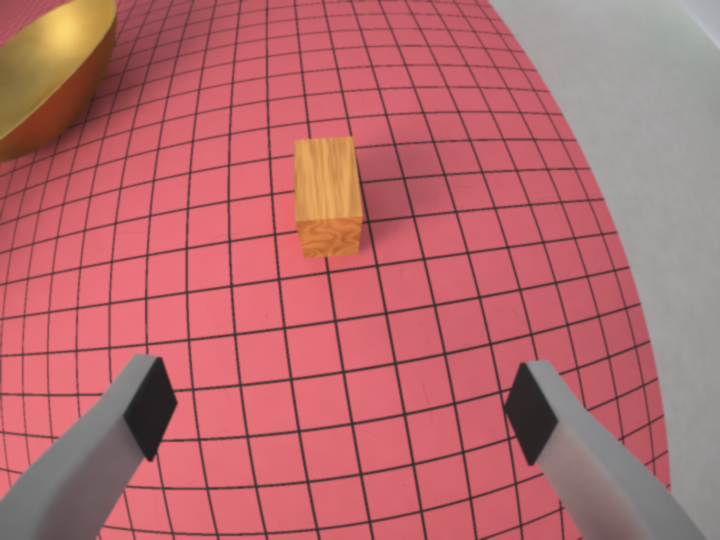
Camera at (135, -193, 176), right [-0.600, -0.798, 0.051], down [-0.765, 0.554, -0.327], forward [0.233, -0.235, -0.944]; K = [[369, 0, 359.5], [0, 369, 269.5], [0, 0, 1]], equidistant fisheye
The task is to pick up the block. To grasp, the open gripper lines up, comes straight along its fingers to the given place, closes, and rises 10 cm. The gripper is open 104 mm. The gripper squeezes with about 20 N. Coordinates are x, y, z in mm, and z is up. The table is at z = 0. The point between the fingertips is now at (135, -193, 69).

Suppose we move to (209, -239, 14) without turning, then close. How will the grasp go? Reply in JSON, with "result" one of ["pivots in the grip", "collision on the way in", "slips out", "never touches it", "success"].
{"result": "success"}

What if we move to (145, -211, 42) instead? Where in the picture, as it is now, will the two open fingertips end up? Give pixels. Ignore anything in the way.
(225, 334) and (497, 337)

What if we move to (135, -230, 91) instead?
(251, 293) and (618, 295)
